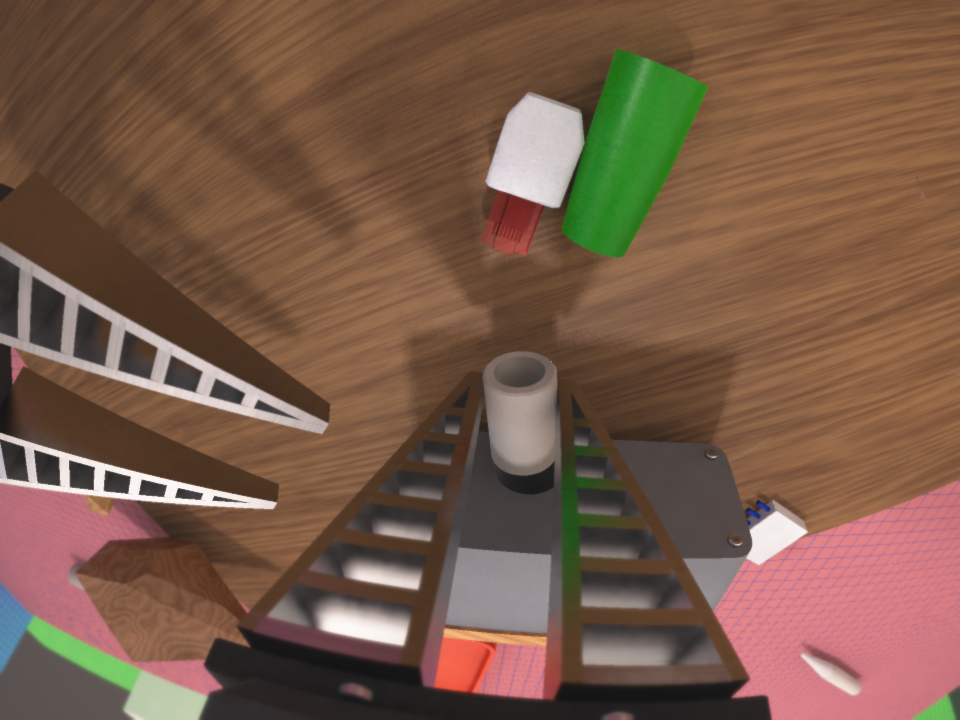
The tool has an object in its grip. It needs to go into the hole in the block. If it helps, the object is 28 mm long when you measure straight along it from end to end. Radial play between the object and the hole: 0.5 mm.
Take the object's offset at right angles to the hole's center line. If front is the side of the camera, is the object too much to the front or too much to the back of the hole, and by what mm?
Too much to the front, 1 mm.
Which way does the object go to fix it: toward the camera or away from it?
Away from the camera, 1 mm.
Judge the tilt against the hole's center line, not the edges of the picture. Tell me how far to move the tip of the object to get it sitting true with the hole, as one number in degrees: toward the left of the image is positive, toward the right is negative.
5°
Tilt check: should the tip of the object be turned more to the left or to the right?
left
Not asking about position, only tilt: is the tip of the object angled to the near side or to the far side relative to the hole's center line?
far side
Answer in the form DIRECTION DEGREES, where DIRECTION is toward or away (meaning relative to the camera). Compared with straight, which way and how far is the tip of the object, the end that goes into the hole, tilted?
away 2
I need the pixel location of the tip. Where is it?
(524, 451)
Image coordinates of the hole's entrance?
(528, 469)
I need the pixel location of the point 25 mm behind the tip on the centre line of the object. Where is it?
(520, 379)
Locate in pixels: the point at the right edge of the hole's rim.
(561, 471)
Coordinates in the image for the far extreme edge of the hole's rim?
(530, 447)
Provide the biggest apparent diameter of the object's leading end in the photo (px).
66 px
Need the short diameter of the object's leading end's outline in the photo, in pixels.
46 px
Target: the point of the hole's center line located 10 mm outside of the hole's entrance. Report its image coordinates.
(530, 444)
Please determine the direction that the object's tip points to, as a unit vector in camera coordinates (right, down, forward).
[0.09, 0.81, 0.57]
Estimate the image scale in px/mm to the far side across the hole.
2.5
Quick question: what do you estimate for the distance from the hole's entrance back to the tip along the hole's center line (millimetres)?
8 mm
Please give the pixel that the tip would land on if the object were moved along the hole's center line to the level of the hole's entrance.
(522, 470)
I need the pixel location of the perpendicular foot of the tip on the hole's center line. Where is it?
(530, 449)
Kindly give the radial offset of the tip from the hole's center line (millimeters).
2 mm
